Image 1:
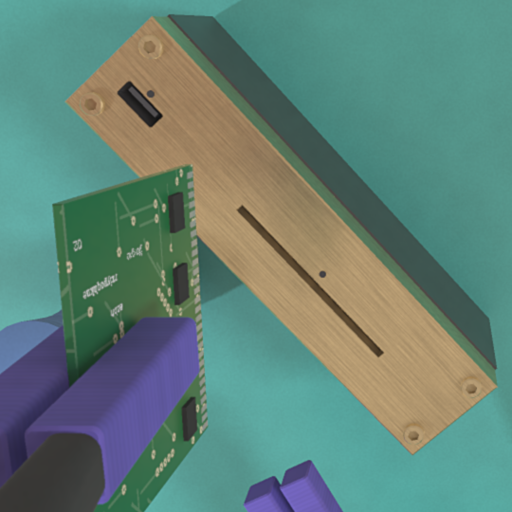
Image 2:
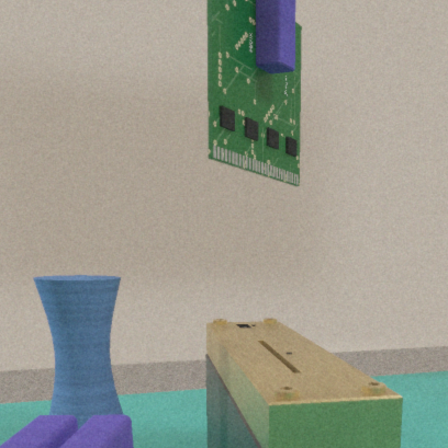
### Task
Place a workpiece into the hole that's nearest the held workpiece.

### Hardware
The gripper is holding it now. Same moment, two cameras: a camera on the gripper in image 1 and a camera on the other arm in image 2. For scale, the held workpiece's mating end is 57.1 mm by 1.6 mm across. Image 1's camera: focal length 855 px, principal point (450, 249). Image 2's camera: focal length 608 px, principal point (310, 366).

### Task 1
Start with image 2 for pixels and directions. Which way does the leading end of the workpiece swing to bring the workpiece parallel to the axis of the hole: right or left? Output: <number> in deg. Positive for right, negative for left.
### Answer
0

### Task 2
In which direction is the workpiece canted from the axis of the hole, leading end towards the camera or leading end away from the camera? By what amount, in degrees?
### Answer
4° towards

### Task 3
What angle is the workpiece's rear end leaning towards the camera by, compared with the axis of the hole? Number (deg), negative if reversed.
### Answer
-4

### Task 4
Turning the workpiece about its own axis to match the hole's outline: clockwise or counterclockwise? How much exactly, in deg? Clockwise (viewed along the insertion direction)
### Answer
41° counterclockwise

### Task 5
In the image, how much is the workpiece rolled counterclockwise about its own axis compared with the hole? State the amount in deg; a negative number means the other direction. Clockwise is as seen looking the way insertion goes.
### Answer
-41

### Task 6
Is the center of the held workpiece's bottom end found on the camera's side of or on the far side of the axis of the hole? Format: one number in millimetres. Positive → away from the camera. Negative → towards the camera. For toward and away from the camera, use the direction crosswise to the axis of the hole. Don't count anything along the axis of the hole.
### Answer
19.8

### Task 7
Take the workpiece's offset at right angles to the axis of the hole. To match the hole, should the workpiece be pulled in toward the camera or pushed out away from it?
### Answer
Pulled in

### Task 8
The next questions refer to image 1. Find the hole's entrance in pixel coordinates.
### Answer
(311, 283)

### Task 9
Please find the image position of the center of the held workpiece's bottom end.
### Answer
(197, 299)

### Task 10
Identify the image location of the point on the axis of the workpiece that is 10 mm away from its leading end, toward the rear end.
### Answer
(181, 312)

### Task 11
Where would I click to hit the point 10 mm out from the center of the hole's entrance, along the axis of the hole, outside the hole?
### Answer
(306, 294)

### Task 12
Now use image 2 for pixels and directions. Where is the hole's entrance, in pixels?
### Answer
(276, 354)

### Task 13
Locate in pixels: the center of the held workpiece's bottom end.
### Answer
(259, 174)

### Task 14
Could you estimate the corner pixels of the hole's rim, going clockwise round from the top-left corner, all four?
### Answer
(257, 340), (263, 340), (302, 372), (294, 372)

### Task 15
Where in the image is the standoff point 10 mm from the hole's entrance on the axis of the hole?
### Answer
(277, 323)

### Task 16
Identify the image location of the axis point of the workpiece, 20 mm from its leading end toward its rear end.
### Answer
(259, 112)

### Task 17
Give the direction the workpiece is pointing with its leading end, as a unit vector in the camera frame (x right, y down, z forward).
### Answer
[-0.02, 0.99, 0.14]

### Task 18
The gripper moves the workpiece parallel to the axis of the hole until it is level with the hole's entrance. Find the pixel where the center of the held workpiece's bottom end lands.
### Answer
(259, 343)

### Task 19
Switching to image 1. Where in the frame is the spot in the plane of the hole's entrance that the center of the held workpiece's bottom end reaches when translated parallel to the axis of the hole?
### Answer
(255, 234)
